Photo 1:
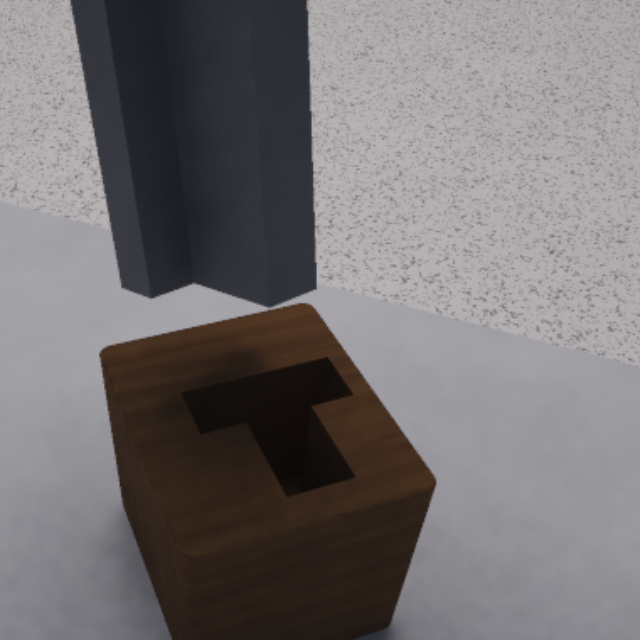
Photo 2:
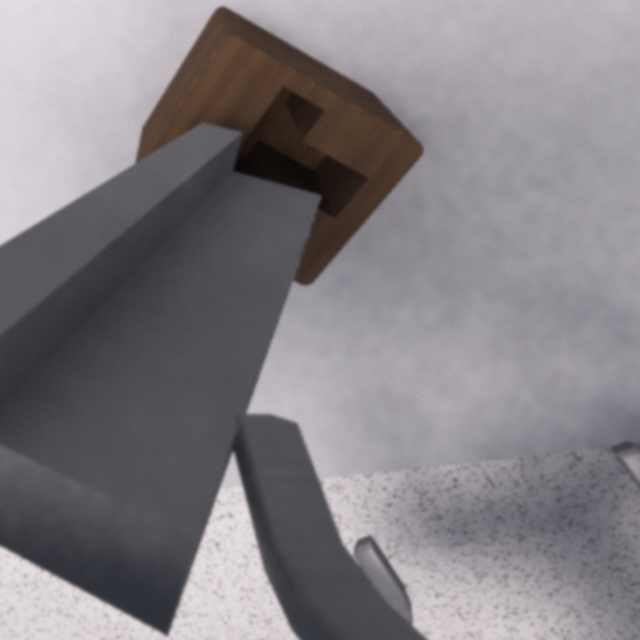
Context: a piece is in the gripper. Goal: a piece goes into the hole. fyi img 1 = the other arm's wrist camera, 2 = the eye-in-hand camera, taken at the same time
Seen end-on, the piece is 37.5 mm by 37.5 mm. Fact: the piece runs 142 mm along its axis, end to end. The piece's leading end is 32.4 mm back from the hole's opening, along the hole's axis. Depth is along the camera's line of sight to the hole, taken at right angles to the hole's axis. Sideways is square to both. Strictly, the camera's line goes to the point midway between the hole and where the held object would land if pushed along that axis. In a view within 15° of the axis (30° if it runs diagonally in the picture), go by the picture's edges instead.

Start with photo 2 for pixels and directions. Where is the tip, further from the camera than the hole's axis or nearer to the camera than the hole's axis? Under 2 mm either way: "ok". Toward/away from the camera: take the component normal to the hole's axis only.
nearer
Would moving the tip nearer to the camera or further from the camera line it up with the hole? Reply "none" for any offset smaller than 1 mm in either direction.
further
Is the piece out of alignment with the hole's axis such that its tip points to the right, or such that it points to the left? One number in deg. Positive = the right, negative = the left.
11
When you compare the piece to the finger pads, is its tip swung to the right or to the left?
right
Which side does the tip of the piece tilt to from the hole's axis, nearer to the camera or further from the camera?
further
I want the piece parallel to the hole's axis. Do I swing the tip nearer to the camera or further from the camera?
nearer
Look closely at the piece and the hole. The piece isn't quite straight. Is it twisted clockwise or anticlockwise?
anticlockwise
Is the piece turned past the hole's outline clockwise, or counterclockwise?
counterclockwise
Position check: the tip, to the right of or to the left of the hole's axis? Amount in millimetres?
17 mm left
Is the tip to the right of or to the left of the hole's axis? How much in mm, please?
17 mm left
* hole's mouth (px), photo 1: [286, 427]
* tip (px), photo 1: [236, 280]
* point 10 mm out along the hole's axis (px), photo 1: [289, 397]
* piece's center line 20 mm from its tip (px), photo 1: [227, 187]
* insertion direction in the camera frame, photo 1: [-0.01, 0.63, 0.77]
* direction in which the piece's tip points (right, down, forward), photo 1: [0.09, 0.82, 0.57]
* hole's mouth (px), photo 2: [298, 168]
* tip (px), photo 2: [249, 199]
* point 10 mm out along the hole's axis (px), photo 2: [303, 180]
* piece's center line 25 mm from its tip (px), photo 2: [232, 222]
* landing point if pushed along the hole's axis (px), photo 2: [241, 160]
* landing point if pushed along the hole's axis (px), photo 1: [234, 388]
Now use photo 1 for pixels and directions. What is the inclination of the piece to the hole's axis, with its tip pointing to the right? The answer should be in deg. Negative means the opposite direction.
7
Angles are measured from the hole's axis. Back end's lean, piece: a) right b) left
b
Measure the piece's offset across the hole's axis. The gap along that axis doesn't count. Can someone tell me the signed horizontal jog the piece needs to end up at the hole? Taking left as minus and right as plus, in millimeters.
+14 mm
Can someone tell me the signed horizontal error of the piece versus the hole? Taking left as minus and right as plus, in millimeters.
-14 mm
